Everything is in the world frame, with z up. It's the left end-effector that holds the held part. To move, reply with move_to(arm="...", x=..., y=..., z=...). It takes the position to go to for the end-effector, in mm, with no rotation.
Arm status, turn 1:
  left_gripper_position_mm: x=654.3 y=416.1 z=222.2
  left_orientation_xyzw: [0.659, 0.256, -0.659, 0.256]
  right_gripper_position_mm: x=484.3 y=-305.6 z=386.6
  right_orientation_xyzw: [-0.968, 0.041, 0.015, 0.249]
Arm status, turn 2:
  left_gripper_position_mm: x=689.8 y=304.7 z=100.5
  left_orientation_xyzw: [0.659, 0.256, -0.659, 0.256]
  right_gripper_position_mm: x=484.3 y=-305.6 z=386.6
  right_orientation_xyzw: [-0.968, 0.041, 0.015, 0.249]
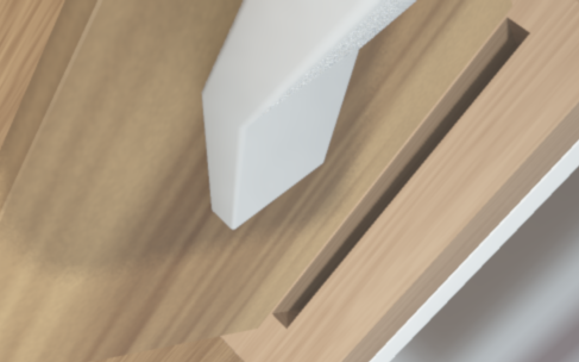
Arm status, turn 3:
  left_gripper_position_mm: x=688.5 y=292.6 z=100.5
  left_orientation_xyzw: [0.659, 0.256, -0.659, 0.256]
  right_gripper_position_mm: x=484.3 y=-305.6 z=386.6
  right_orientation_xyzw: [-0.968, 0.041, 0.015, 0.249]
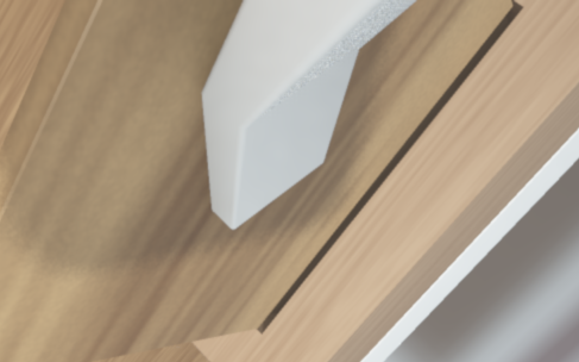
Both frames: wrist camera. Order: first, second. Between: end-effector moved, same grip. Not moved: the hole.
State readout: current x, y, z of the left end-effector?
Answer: x=688.5 y=292.6 z=100.5
